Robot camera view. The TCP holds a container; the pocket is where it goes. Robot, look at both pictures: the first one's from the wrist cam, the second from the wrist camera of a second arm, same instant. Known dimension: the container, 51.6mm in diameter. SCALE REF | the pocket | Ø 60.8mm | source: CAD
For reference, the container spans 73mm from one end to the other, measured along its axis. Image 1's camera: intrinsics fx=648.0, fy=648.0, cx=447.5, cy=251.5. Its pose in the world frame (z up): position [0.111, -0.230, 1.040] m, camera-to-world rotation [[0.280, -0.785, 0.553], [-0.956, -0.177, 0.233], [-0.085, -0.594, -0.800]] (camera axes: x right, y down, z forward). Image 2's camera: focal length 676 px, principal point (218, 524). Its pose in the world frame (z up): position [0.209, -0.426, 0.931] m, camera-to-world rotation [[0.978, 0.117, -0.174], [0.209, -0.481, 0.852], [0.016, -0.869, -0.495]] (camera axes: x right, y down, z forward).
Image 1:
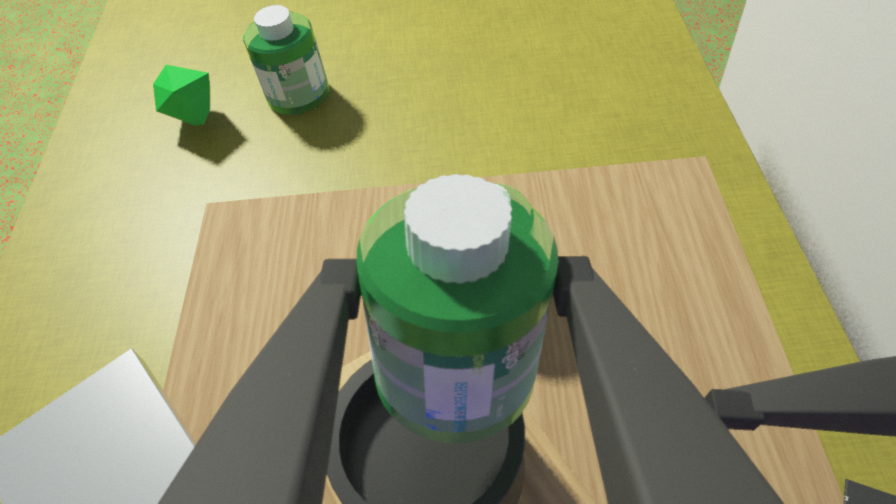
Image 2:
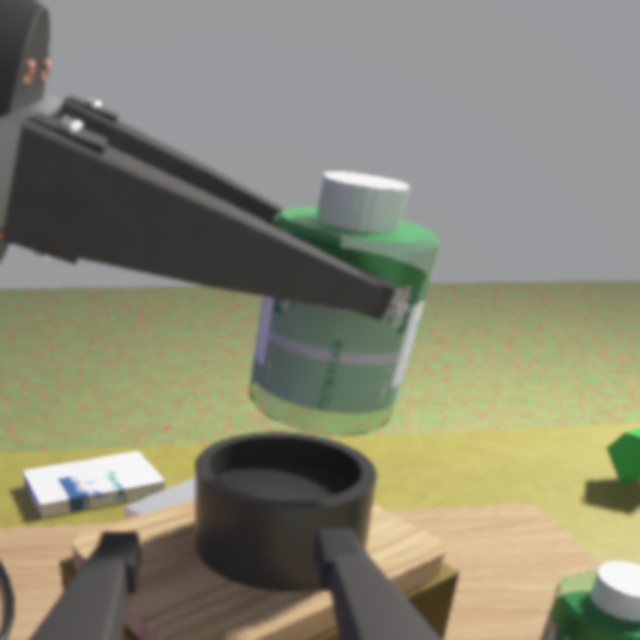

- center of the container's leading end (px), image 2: (318, 405)
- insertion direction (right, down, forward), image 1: [0.09, 0.59, 0.80]
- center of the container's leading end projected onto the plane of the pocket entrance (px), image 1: (461, 408)

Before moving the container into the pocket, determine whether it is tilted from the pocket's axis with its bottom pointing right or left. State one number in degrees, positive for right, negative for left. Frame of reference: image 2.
-6.1

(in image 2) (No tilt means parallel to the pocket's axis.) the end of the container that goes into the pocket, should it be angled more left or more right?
right
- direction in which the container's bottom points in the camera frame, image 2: [-0.11, 0.82, 0.56]
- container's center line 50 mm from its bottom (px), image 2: (349, 261)
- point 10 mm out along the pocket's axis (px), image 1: (419, 420)

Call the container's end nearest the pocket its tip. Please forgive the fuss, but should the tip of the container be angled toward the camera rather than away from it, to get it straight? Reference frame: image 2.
Yes
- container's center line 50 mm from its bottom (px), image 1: (456, 272)
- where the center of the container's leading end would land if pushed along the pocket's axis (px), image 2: (311, 480)
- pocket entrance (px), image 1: (423, 431)
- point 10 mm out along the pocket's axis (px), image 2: (286, 442)
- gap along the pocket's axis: 2.97 cm
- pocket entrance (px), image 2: (285, 465)

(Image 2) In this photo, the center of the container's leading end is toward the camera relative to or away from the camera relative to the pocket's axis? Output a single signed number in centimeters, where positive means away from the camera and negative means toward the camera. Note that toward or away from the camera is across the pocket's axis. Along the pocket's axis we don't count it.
-1.17

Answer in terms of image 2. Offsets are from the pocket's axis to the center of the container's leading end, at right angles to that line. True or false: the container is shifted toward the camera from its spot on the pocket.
True
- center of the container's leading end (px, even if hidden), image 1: (455, 371)
